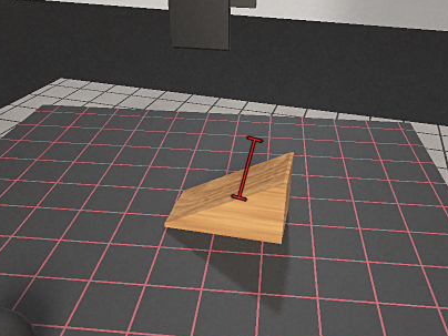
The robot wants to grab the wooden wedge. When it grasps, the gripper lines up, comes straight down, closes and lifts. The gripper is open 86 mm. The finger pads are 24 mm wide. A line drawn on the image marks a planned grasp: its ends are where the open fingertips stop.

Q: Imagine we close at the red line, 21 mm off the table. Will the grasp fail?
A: Yes.
